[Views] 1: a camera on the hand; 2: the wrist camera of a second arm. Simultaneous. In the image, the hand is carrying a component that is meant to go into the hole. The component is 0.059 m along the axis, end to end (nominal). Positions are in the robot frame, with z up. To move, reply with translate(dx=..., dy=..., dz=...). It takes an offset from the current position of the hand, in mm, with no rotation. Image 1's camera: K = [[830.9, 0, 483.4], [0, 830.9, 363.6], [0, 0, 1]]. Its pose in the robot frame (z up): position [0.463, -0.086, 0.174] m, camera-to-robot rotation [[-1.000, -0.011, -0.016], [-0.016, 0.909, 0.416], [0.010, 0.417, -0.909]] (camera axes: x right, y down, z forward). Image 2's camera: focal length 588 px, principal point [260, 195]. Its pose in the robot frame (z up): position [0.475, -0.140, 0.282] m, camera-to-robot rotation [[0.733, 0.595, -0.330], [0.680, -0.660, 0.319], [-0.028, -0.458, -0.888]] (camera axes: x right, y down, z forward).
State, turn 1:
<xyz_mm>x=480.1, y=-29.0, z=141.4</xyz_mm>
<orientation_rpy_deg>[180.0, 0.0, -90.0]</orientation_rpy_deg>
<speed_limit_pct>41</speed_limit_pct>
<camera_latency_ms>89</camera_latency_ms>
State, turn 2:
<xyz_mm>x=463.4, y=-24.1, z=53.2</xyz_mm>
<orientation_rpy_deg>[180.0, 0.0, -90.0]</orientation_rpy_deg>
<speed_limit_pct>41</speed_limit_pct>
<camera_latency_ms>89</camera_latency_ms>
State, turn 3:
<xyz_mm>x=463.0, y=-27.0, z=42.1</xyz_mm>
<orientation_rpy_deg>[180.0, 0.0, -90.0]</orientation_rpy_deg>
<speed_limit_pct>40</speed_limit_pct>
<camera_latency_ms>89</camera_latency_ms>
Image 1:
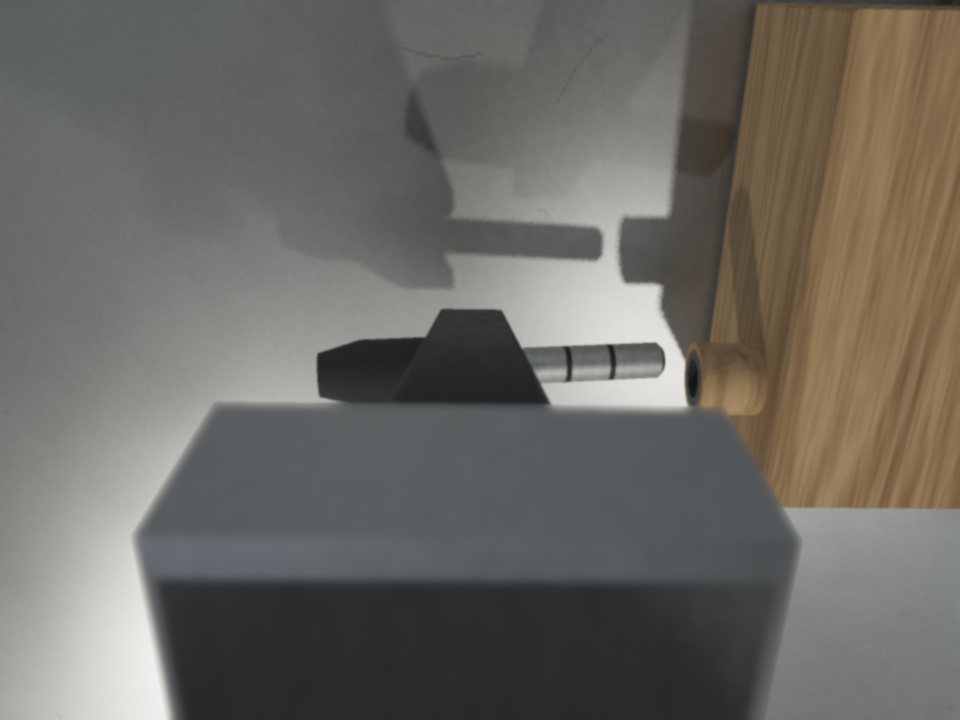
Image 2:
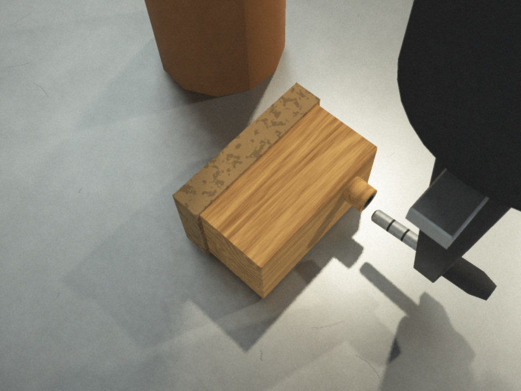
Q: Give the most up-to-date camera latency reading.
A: 89 ms
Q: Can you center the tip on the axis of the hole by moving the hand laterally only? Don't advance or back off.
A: translate(dx=0.0, dy=2.3, dz=2.5)
